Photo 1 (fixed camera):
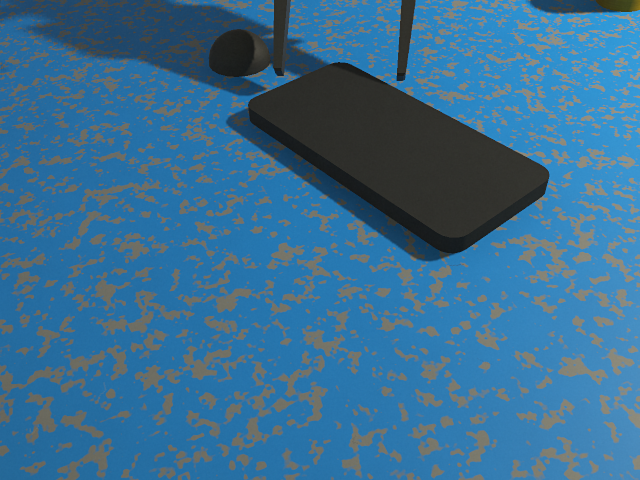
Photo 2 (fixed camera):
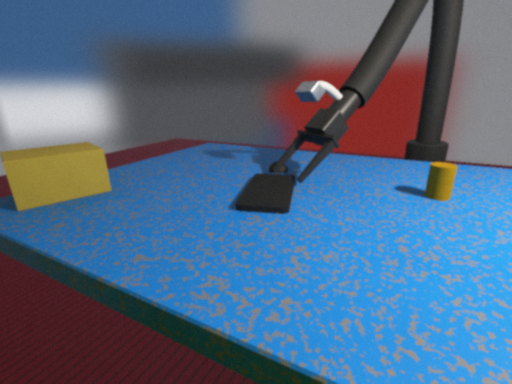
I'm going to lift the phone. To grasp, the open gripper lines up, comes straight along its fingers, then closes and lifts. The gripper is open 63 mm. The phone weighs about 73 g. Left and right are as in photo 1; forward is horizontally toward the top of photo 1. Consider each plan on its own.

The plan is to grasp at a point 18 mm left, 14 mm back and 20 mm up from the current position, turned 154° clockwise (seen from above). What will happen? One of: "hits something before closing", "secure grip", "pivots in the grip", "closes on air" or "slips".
closes on air

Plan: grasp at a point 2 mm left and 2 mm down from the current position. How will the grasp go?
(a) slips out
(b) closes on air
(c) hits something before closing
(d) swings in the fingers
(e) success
a

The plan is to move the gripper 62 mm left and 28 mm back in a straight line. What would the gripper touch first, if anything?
The phone

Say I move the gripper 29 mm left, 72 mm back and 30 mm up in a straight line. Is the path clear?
Yes
